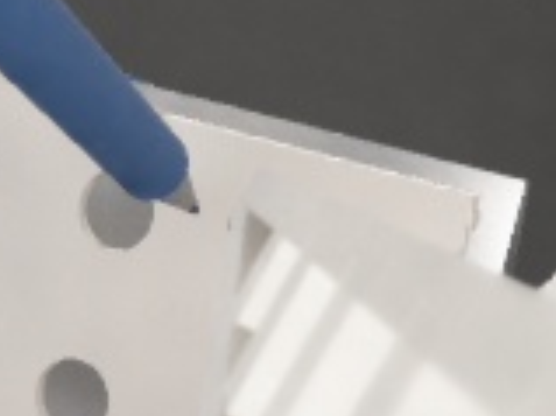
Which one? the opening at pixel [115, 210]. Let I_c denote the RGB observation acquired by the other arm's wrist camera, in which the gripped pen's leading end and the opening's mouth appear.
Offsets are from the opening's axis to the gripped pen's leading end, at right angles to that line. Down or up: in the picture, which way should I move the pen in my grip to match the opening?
up
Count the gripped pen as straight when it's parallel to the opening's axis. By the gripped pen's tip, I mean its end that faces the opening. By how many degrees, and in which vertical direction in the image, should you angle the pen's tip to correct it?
18.9° up
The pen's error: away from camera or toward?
Toward the camera.
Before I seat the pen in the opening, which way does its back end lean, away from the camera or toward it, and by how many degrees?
Toward the camera, by 3.3 degrees.
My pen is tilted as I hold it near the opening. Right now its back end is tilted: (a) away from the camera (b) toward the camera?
b
